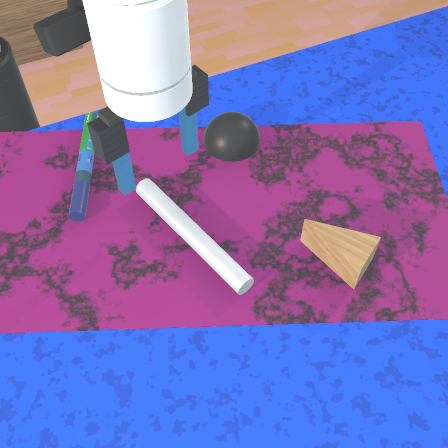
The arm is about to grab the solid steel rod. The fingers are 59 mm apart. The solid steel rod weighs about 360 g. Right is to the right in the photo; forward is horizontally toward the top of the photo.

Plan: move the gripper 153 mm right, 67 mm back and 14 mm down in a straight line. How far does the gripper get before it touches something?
All the way
